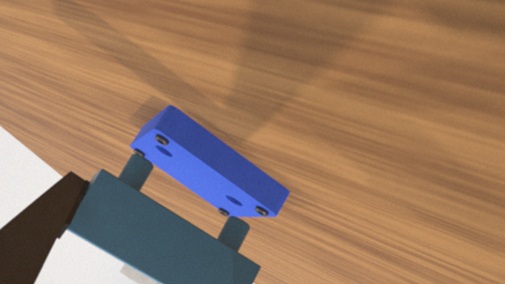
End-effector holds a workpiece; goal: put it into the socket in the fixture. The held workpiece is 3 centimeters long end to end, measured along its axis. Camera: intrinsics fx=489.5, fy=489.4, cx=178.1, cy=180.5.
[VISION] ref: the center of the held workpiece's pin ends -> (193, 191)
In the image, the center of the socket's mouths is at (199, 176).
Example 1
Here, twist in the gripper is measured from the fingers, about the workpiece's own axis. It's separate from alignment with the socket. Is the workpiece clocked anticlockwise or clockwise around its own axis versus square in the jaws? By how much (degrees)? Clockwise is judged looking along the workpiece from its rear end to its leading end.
0°
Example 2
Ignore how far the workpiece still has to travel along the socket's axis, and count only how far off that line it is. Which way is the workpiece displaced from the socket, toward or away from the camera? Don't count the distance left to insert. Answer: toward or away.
toward
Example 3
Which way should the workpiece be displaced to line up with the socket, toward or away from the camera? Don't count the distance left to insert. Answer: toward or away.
away
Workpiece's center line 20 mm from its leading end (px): (162, 245)
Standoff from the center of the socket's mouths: 0.018 m
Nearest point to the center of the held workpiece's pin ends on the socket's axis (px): (177, 211)
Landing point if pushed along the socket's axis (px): (221, 145)
